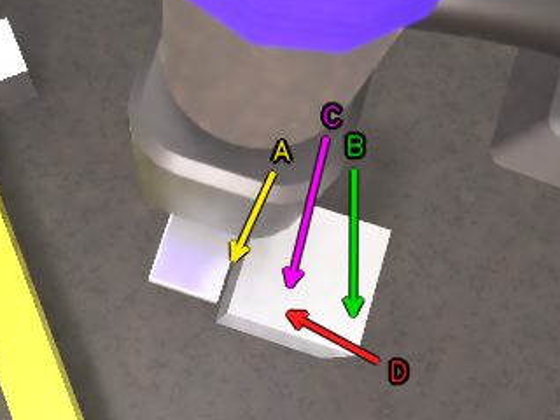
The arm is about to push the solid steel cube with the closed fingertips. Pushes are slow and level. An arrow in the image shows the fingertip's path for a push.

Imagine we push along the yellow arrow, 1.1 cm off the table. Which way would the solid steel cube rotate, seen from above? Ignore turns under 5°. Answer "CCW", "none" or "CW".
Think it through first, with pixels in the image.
The push goes from (272, 173) to (233, 258).
In the image, it goes mostly down.
The center of mass is at (295, 280). Projected to the push's height, it's at (289, 284).
The push's line passes left of the center of mass.
Pushing down, left of the center of mass, turns it counterclockwise.
Answer: CCW
